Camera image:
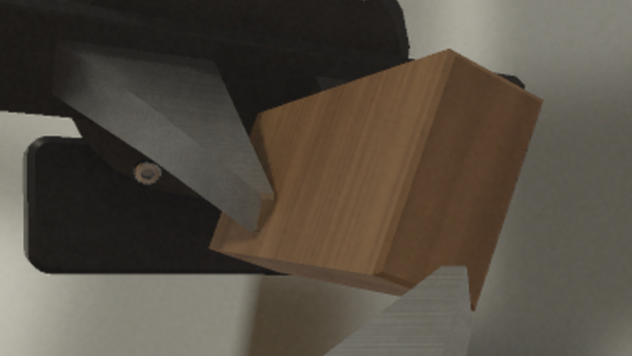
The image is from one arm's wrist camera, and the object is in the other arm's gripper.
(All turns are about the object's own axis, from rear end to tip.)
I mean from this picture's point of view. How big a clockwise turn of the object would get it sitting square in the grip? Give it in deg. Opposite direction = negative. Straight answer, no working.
-18

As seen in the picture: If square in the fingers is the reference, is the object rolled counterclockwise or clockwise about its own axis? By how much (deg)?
clockwise, 18 degrees

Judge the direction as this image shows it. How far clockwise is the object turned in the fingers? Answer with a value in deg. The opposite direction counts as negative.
18

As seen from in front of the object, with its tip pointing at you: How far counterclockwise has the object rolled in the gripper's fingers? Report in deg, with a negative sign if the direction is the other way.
-18
